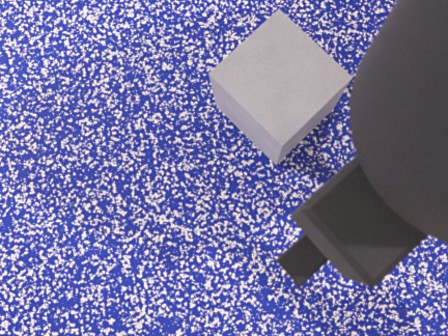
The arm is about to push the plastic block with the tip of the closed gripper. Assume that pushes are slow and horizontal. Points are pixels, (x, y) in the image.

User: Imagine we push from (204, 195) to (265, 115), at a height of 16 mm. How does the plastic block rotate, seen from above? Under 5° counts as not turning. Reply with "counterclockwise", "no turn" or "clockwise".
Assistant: no turn
